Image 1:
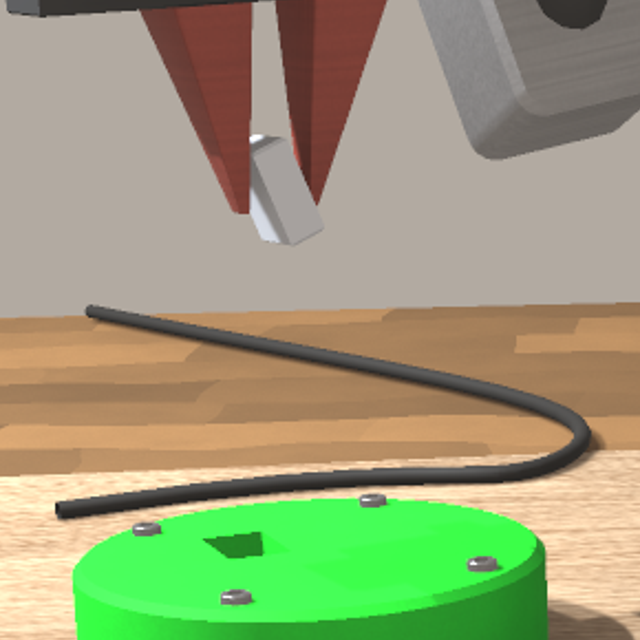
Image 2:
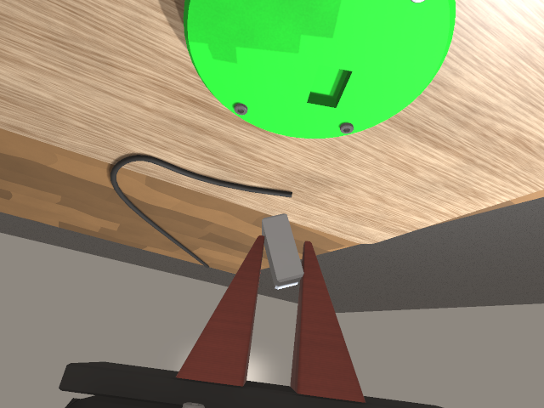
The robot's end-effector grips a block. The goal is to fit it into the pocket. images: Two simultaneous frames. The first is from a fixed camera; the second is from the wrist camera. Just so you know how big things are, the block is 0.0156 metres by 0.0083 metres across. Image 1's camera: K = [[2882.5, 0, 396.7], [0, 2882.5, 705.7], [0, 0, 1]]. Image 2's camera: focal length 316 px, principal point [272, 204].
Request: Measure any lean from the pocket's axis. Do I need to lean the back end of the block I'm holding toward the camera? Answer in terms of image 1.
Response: No.
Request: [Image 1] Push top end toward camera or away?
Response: away
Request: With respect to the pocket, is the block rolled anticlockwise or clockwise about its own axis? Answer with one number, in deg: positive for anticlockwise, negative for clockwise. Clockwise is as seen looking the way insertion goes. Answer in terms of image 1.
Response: 5
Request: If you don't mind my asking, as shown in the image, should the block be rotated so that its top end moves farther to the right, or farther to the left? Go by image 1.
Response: Its top end should move 20° farther to the right.
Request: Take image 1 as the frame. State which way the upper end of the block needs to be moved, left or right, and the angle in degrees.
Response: Right, 20 degrees
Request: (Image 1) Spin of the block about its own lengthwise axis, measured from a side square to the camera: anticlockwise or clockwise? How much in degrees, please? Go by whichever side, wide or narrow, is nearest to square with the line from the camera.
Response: anticlockwise, 20°
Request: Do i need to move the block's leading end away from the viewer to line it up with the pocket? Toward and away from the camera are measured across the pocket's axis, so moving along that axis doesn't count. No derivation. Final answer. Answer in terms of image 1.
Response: no
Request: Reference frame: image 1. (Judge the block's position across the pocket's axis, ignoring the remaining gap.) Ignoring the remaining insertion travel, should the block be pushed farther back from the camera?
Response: No.
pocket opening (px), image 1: [245, 545]
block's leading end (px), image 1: [294, 236]
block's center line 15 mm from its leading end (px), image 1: [265, 170]
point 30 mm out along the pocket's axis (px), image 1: [237, 404]
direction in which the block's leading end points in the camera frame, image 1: [0.38, 0.84, 0.38]
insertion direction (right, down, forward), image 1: [0.04, 0.96, 0.29]
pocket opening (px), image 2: [328, 88]
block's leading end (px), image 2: [272, 223]
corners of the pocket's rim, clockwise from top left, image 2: [318, 64], [352, 71], [336, 108], [306, 102]
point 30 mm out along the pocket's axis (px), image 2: [324, 146]
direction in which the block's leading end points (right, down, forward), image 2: [-0.24, -0.89, 0.38]
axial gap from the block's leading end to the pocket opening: 63.0 mm
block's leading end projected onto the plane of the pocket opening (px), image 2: [289, 88]
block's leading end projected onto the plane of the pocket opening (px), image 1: [310, 532]
